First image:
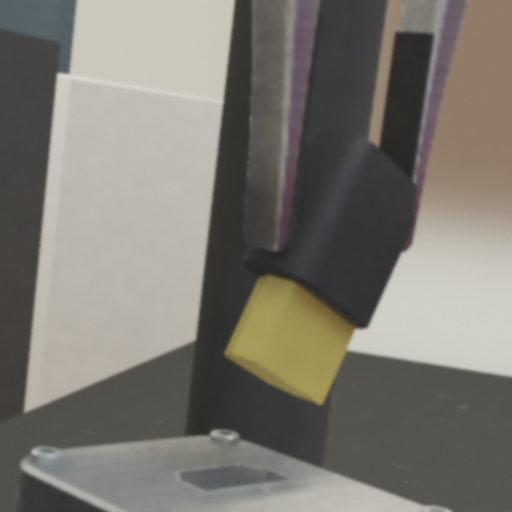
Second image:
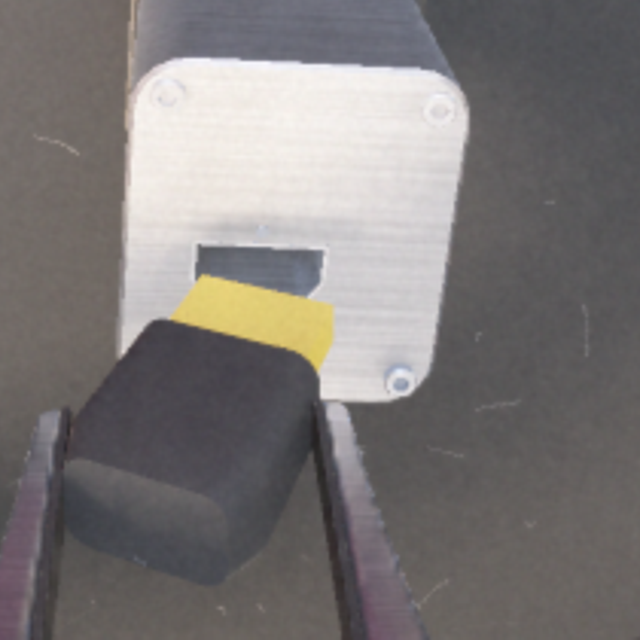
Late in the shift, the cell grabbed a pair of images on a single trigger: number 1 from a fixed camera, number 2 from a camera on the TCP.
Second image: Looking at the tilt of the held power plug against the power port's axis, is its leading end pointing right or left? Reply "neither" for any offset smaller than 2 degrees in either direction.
right
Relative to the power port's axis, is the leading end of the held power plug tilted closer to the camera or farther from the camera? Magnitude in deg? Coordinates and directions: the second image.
farther, 6 degrees
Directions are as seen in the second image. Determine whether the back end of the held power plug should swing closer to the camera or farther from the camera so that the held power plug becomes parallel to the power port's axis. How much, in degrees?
farther, 6 degrees
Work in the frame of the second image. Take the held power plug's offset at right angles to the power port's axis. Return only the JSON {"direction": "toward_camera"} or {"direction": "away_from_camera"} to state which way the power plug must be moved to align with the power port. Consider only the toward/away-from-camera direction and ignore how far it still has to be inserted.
{"direction": "away_from_camera"}
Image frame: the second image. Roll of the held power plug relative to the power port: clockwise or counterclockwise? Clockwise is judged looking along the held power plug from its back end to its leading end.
counterclockwise
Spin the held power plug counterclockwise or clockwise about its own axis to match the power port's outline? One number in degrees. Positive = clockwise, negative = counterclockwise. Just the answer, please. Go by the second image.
5
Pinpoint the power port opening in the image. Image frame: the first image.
[229, 476]
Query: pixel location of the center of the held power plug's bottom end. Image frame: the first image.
[268, 377]
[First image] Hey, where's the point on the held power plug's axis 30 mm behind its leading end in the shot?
[344, 209]
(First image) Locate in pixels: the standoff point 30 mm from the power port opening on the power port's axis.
[251, 296]
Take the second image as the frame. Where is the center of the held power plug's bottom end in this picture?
[267, 319]
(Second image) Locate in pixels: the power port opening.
[258, 274]
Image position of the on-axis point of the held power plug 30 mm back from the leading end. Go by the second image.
[178, 464]
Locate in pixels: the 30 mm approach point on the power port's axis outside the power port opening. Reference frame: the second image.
[274, 415]
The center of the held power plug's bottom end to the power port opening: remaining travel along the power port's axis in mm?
17.9 mm
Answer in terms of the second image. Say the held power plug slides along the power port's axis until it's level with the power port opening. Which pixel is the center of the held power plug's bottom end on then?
[258, 243]
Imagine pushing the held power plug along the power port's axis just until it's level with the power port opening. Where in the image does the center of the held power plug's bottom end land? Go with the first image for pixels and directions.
[255, 486]
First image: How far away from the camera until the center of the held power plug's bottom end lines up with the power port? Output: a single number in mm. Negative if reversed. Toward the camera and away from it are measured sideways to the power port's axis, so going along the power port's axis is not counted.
3.5
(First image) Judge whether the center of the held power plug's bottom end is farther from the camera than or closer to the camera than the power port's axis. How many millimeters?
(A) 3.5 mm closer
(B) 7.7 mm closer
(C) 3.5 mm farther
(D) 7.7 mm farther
A
